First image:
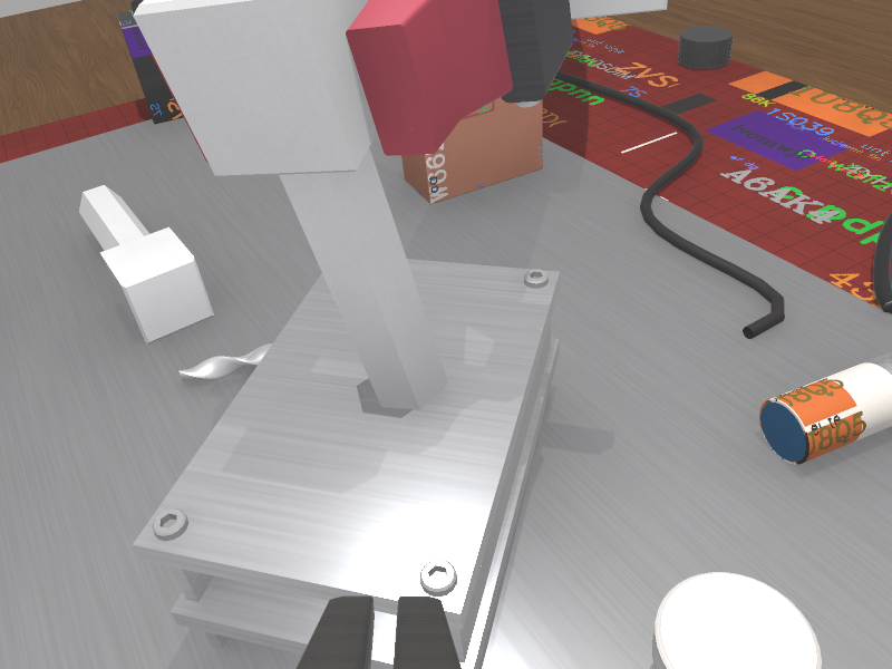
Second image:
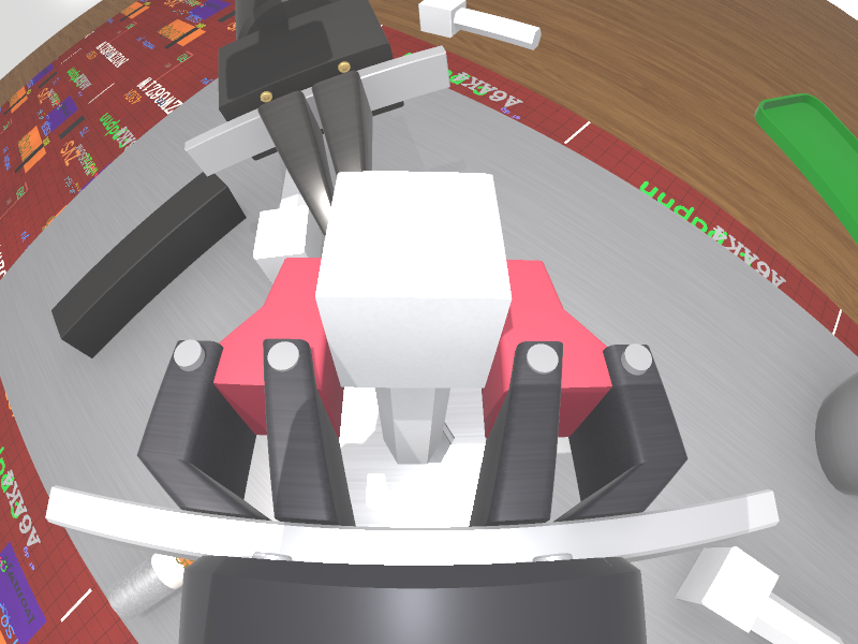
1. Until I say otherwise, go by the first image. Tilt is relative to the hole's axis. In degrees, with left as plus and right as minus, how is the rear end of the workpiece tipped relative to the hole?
+8°

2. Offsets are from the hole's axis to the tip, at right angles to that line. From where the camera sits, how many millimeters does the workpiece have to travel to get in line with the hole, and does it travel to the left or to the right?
4.2 mm, to the left

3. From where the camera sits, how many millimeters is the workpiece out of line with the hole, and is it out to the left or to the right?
4.2 mm, to the right

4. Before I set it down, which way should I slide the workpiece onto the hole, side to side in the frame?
Left

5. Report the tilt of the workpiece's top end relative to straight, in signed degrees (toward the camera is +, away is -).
+5°

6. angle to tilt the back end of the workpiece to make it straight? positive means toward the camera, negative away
-5°

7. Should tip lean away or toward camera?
toward

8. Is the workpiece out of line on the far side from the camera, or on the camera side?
On the camera side, 0.8 mm.

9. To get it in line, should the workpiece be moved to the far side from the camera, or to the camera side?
To the far side from the camera, 0.8 mm.
